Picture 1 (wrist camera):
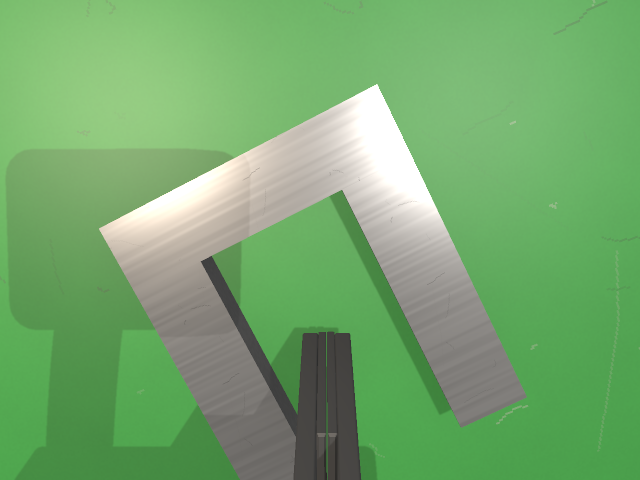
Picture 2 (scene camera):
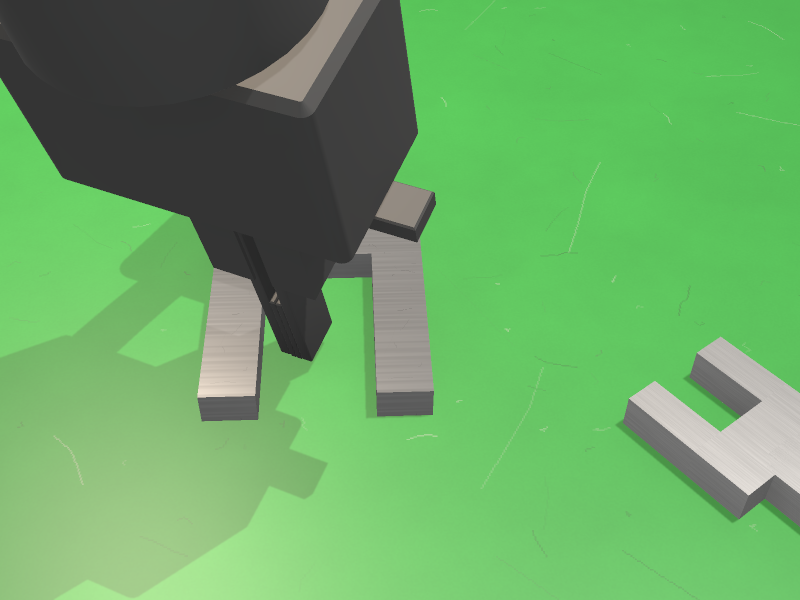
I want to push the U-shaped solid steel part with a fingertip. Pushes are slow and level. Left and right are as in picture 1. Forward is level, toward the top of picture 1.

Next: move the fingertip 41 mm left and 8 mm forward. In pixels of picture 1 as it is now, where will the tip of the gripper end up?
[165, 328]

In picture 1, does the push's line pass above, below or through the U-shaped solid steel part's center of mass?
Below it

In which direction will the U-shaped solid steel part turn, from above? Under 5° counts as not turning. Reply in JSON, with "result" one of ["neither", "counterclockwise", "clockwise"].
{"result": "clockwise"}
